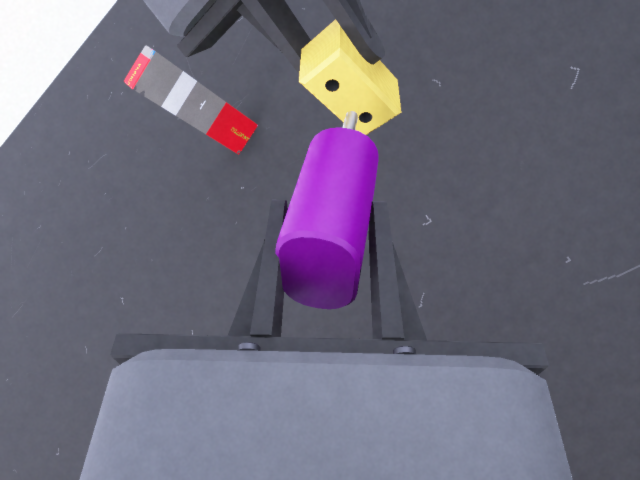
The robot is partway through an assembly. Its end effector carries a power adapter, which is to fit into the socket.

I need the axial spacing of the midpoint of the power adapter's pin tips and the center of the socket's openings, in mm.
12.3 mm

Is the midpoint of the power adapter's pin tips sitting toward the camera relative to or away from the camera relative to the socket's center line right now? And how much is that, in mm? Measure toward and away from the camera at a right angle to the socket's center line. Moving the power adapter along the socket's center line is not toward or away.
Away, 6.4 mm

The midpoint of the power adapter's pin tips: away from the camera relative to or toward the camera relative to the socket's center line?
Away

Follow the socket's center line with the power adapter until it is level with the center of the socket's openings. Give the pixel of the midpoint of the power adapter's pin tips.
(350, 116)

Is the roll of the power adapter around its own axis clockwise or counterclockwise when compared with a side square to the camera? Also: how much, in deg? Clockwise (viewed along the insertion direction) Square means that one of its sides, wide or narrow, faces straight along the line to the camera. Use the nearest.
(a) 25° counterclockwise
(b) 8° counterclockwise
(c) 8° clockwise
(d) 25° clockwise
b

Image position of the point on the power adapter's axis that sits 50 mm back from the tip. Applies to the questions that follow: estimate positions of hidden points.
(325, 241)

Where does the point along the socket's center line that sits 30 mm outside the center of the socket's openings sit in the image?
(350, 160)

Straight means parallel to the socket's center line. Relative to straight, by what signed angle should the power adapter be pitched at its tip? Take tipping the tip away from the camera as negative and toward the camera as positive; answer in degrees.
+6°

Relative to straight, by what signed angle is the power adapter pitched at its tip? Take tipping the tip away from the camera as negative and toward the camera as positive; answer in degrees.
-6°

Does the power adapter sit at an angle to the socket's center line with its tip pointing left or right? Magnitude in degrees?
Right, 9°

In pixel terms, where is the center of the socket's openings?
(349, 102)

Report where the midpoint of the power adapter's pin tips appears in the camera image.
(350, 138)

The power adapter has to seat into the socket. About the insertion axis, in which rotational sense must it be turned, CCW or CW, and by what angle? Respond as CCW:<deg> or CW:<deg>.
CCW:42

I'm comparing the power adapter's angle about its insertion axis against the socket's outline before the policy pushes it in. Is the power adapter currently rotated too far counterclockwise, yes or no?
No.

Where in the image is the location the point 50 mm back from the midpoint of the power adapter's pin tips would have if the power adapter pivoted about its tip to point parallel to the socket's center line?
(352, 253)

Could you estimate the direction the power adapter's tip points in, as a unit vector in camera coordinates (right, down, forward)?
[0.20, -0.74, 0.64]

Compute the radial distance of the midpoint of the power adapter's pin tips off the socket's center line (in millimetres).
6.4 mm
